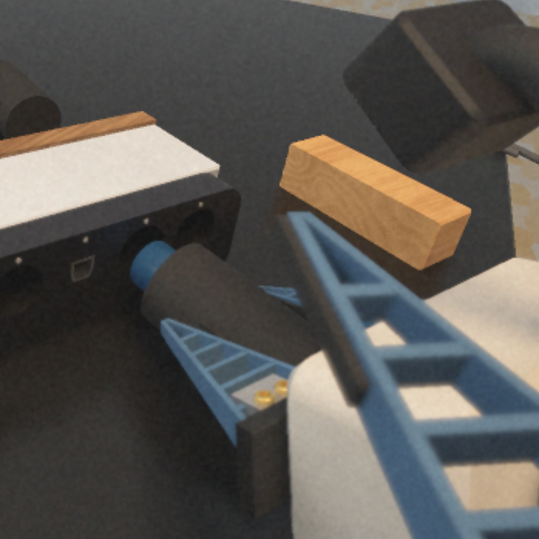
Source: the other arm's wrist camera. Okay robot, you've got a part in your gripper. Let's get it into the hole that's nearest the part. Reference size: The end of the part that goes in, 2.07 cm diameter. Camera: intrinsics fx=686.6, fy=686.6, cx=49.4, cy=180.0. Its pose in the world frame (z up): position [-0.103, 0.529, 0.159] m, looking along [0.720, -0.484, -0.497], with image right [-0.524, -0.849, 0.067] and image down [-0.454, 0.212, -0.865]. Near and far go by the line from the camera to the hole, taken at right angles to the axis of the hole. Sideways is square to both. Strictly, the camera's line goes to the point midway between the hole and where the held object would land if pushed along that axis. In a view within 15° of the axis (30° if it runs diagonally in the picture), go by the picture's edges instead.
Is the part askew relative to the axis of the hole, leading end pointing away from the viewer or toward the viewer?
toward
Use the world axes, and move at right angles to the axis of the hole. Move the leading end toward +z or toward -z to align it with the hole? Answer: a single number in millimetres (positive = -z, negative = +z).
-2.6
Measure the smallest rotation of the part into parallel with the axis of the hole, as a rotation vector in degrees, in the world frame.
[0, 4, -7]
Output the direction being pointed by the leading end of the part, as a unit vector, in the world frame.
[0.99, 0.13, 0.07]
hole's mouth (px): [141, 249]
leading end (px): [147, 261]
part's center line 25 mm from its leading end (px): [193, 297]
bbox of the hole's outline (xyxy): [119, 226, 162, 272]
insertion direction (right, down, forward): [-0.52, -0.45, 0.72]
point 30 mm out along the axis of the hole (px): [190, 291]
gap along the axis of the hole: 4.7 mm
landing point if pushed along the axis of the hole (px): [140, 254]
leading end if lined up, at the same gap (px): [148, 255]
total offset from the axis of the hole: 2.6 mm
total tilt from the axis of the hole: 8.6°
